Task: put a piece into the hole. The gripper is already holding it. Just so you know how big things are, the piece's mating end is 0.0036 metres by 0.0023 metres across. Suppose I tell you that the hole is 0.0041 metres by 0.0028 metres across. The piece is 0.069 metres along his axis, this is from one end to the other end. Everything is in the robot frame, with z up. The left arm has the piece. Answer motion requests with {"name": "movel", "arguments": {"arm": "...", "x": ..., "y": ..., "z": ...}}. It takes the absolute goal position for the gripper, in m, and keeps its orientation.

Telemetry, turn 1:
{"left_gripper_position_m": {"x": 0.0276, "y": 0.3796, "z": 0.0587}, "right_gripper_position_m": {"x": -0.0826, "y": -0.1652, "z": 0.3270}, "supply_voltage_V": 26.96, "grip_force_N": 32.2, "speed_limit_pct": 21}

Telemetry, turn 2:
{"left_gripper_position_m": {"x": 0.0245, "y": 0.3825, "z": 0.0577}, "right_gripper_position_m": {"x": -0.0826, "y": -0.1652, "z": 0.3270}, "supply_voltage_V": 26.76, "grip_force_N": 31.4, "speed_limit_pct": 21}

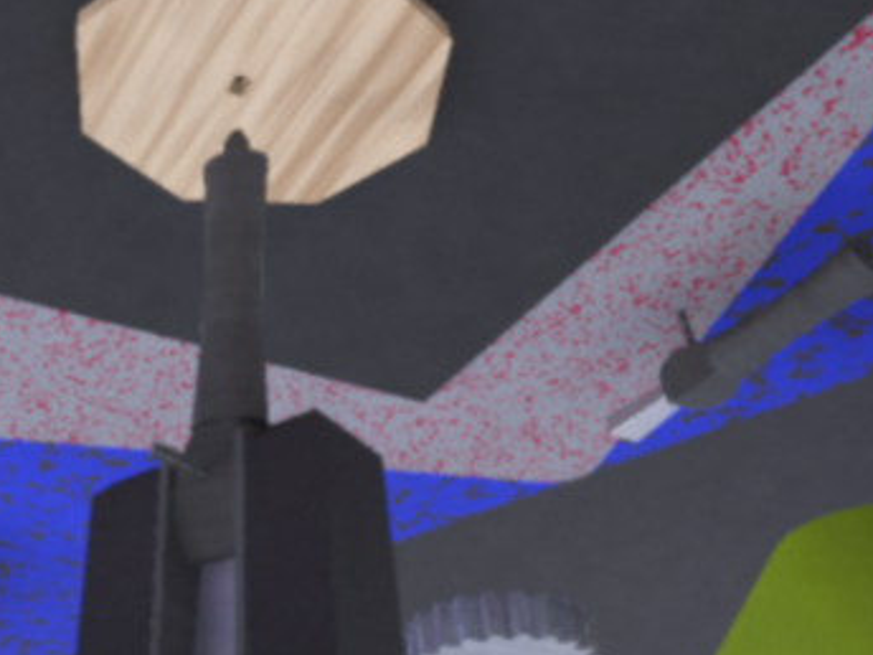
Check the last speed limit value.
21%
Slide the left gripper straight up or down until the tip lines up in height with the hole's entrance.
{"name": "movel", "arguments": {"arm": "left", "x": 0.0245, "y": 0.3825, "z": 0.0512}}
